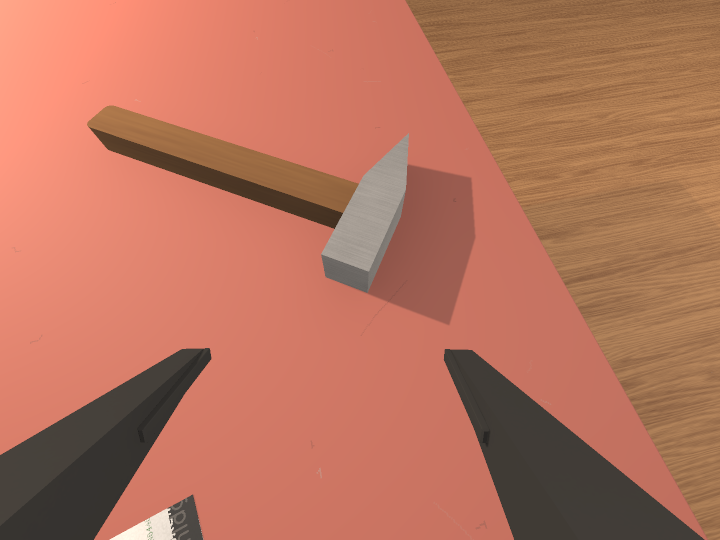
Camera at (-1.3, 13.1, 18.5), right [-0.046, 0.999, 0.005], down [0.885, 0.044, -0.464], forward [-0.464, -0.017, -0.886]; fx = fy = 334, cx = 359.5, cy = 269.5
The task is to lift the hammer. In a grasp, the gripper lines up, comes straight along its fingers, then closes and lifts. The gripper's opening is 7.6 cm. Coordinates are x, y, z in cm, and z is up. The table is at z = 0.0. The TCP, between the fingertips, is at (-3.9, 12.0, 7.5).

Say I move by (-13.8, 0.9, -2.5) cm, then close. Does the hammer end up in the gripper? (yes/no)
no

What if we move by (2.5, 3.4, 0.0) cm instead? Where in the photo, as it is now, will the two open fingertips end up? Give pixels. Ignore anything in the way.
(305, 443) and (566, 444)
